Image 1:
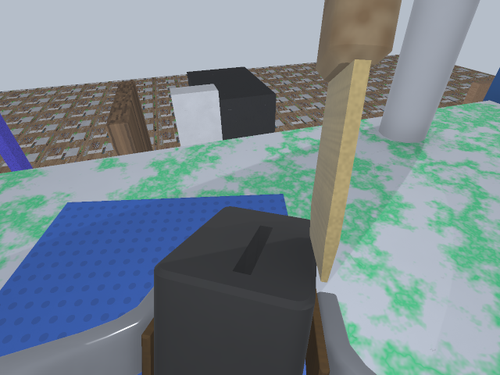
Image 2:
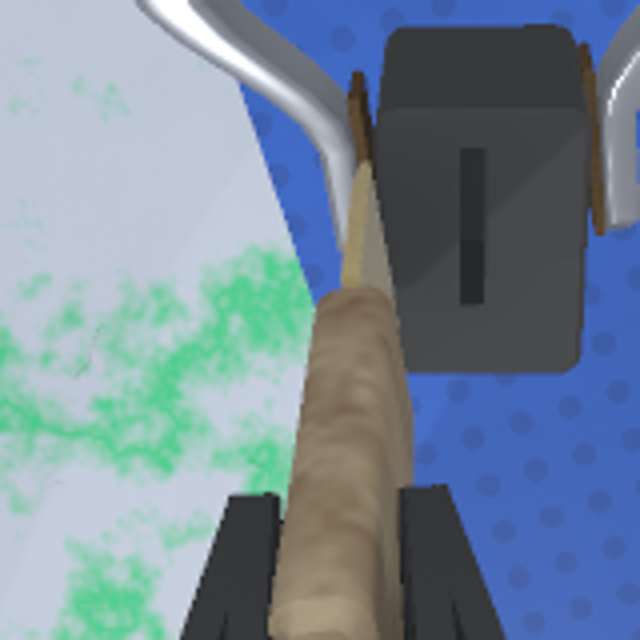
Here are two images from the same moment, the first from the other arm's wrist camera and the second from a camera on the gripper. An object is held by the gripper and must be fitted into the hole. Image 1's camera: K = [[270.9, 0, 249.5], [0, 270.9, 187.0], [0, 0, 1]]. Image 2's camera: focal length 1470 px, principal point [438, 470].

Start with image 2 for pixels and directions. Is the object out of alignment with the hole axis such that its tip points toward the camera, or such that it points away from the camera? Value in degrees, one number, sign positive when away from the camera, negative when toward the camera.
0
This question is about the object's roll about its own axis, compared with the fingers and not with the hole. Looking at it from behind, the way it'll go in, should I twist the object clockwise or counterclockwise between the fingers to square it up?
clockwise
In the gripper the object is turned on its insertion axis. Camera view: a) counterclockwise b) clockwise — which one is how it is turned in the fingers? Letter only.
a
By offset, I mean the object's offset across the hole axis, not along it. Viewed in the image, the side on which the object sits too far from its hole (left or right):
Left
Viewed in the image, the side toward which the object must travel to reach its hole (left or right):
Right
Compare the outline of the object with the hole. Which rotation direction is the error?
Counterclockwise
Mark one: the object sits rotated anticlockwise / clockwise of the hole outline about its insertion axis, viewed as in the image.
anticlockwise
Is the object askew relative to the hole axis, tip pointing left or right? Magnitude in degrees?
0°
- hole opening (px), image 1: [256, 245]
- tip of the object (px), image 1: [316, 254]
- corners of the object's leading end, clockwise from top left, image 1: [309, 234], [314, 235], [327, 282], [320, 281]
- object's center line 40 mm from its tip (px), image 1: [348, 49]
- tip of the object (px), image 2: [378, 230]
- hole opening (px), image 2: [472, 229]
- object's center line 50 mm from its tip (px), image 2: [361, 425]
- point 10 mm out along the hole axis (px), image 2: [473, 261]
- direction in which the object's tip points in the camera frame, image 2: [0.00, -0.57, 0.82]
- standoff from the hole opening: 1 mm
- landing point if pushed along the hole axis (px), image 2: [378, 227]
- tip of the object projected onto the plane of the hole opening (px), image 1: [316, 258]
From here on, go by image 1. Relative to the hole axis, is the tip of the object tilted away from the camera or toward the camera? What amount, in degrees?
0°
